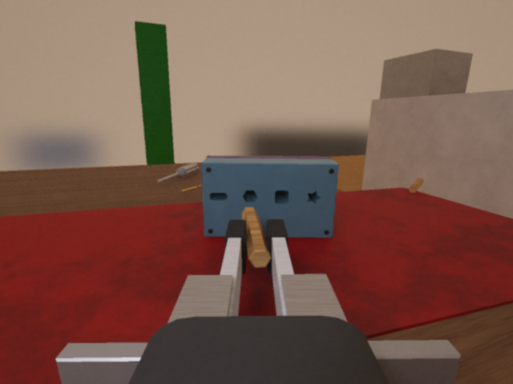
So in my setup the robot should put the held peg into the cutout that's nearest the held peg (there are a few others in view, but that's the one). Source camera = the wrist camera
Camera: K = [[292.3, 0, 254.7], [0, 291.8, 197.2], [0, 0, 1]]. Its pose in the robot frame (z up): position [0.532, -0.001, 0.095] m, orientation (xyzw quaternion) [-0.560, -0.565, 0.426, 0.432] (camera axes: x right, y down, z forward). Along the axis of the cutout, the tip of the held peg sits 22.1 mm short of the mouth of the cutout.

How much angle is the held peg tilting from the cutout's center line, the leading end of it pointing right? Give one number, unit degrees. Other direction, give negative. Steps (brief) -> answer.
Leading end at x=249, y=213
50 mm back along its center line: x=256, y=241
If it were straight, that would be at x=247, y=242
The difference has a component of 8.7 px right
At about 1.83 px/mm, that's 8.7 / 1.83 = 4.8 mm
Its tail end leans asin(4.8 / 50) = 6° that way, so its leading end points left
So: -6

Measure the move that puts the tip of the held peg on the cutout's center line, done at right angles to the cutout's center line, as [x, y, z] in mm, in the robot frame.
[0.0, 0.2, 6.1]

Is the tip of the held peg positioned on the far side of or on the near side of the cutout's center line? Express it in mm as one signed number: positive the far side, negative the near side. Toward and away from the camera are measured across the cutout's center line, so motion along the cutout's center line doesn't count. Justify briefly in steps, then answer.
Leading end at x=249, y=213, cutout at x=250, y=196
Gap along the axis ≈ 22.1 mm
Pushed straight in, it lands at x=249, y=204
Its miss has a component of 7.5 px to the far side
Scale that way ≈ 1.23 px/mm
Offset = 7.5 / 1.23 = 6.1 mm
So: 6.1

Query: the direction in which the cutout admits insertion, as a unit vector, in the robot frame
[-1.00, 0.00, 0.00]

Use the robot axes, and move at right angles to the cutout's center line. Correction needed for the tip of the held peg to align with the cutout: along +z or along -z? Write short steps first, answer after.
Move right ≈ -0.2 mm, along [0.00, 1.00, -0.06]
Move to the far side ≈ -6.1 mm, along [0.00, -0.06, -1.00]
z: -0.2 × -0.06 + -6.1 × -1.0 = 6.1 mm
So: +z

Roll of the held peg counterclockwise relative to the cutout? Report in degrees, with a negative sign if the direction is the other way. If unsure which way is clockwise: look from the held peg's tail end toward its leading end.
1

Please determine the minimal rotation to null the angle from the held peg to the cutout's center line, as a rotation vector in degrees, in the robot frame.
[0, 0, -5]

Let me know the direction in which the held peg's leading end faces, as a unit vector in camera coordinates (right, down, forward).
[-0.09, -0.26, 0.96]
